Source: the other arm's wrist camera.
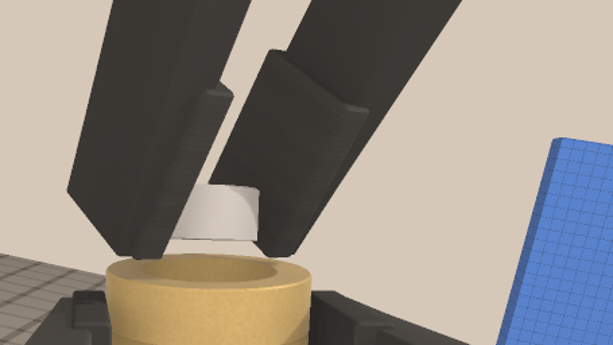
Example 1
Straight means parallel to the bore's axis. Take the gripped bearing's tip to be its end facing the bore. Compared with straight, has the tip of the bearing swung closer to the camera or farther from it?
closer

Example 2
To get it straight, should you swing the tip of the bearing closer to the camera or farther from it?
farther

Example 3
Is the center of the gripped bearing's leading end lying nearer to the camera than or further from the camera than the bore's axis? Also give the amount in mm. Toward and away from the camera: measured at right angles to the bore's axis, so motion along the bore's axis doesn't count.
further, 1 mm

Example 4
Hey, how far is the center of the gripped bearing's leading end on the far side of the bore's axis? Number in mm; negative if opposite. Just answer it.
1

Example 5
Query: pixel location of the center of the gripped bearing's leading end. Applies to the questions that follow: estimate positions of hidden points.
(189, 239)

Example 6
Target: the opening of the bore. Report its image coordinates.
(207, 269)

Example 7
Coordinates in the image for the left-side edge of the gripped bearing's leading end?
(123, 237)

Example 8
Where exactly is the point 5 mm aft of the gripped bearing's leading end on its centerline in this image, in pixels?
(190, 214)

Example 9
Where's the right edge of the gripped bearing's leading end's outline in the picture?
(256, 240)

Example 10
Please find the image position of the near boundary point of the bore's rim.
(207, 282)

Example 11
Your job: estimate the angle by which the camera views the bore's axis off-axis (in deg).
80°

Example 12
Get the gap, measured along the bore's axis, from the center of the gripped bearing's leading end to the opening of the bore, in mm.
6 mm

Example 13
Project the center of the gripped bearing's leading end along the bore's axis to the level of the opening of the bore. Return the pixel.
(188, 268)

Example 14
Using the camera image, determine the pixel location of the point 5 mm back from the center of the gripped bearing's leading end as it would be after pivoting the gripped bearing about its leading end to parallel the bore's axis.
(190, 214)
